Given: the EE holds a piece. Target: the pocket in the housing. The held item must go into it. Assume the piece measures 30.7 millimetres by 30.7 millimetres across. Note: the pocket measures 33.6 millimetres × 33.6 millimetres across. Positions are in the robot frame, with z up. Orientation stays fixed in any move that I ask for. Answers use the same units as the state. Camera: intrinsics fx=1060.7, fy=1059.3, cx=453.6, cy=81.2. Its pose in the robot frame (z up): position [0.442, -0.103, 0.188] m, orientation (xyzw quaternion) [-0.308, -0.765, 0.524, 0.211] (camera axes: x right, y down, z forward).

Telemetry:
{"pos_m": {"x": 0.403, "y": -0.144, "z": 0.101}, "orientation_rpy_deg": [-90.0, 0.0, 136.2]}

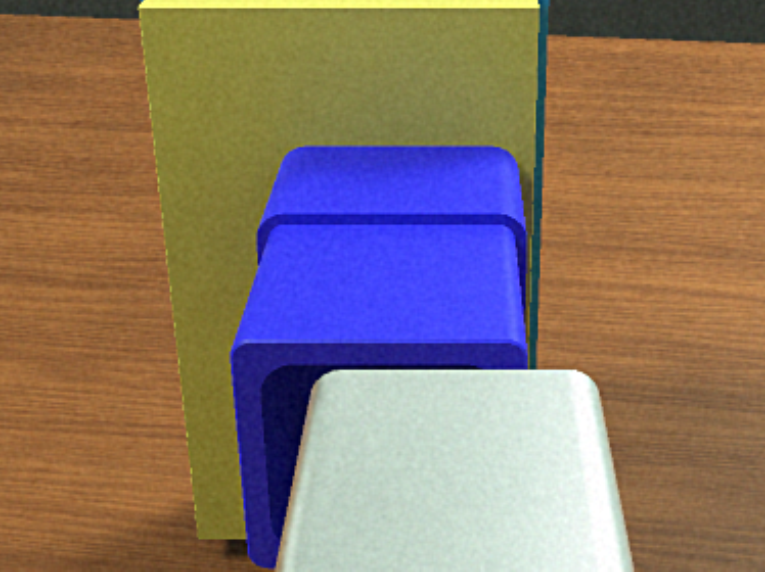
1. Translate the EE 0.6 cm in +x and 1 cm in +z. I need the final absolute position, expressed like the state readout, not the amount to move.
{"x": 0.409, "y": -0.144, "z": 0.111}
